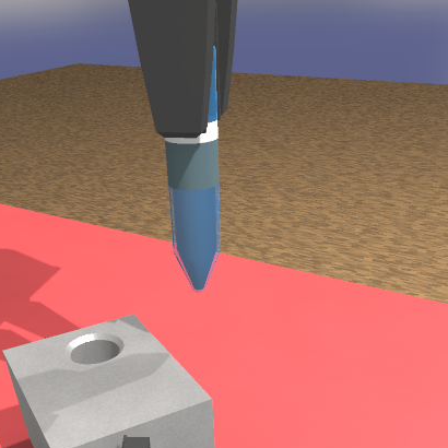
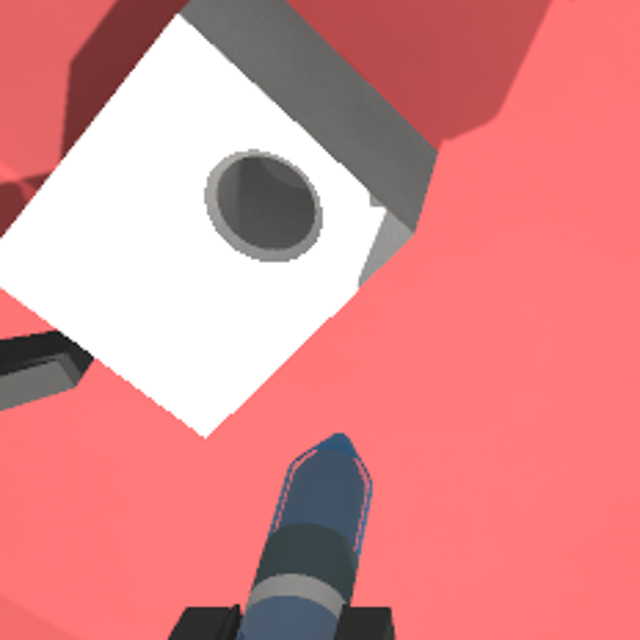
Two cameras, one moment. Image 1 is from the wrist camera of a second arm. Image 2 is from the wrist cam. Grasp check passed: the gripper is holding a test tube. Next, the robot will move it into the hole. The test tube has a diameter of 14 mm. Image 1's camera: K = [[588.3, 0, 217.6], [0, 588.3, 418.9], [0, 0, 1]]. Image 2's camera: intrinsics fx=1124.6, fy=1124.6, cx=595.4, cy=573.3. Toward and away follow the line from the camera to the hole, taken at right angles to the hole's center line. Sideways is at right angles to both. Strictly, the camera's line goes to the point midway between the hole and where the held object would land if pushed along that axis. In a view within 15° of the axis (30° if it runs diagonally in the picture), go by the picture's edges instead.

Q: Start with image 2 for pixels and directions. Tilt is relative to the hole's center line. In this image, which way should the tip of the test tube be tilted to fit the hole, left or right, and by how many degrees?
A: Right, 1.8 degrees
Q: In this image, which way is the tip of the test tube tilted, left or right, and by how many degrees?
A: Left, 1.8 degrees
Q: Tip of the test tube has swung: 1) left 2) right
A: 1
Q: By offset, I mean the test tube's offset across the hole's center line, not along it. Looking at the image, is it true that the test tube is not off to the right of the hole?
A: No
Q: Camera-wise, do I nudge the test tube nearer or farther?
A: nearer
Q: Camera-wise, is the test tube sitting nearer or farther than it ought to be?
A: farther
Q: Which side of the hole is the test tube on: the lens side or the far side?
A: the far side
